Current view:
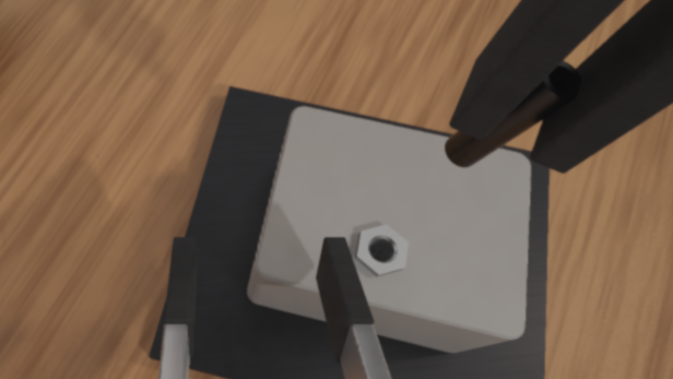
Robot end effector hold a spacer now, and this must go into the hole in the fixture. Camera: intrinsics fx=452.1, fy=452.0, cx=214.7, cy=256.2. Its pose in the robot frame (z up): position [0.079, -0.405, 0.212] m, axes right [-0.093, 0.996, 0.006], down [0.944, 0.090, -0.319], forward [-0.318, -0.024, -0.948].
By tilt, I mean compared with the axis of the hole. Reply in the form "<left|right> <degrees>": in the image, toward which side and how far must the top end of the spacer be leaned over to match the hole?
left 8

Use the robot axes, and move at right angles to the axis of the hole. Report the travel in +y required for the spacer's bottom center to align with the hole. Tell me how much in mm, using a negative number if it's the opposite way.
4.0

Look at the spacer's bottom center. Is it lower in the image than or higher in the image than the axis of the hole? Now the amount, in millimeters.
Higher, 2.3 mm

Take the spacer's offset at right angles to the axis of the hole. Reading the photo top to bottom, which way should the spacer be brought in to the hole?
Toward the bottom

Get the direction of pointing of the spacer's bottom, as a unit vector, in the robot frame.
[-0.06, -0.14, -0.99]

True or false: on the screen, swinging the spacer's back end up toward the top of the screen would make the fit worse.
False

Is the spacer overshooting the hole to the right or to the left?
left

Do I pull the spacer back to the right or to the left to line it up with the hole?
right
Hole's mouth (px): [382, 249]
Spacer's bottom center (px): [461, 151]
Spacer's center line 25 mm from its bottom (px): [549, 88]
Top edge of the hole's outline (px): [381, 237]
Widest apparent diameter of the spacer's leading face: 36 px
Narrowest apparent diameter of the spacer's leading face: 29 px
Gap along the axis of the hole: 64.2 mm
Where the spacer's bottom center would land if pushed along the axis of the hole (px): [372, 243]
